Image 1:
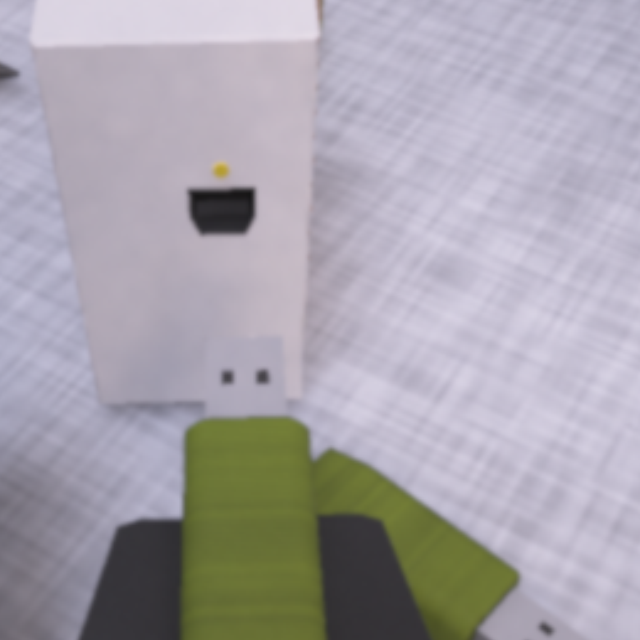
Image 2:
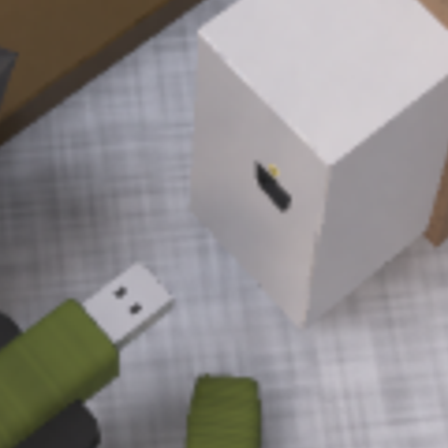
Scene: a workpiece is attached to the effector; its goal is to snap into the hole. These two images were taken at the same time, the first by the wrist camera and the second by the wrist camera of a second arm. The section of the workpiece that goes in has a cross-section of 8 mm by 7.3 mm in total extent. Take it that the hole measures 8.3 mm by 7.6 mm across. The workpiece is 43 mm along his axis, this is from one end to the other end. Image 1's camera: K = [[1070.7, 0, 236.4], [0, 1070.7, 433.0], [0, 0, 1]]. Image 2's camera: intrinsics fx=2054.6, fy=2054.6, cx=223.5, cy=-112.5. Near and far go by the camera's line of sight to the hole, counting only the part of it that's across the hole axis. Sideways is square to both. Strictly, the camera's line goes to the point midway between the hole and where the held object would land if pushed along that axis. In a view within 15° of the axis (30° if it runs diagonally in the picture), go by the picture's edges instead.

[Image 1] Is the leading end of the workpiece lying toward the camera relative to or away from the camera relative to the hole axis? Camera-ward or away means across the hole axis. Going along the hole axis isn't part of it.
Toward
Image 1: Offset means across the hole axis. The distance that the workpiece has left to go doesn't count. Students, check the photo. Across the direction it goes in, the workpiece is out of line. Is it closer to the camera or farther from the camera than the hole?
Closer
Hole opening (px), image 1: (222, 212)
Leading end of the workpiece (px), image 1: (244, 358)
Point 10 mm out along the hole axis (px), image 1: (223, 269)
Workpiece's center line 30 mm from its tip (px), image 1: (252, 610)
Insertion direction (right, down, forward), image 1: [-0.02, -0.80, 0.60]
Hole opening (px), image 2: (272, 189)
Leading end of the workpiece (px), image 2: (157, 288)
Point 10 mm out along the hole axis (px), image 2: (225, 225)
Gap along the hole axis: 25.8 mm
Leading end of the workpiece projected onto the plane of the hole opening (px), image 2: (281, 191)
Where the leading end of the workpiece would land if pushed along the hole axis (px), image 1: (239, 197)
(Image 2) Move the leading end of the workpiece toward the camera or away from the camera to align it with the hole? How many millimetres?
Away, 2.8 mm
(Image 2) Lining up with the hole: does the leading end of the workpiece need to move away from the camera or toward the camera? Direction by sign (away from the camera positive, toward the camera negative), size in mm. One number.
2.8
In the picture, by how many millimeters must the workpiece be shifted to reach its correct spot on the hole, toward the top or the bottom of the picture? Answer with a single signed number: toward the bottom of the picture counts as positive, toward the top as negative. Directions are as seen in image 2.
-1.2 mm
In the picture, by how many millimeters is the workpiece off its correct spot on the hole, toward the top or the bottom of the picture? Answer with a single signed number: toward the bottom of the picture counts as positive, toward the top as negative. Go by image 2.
+1.2 mm
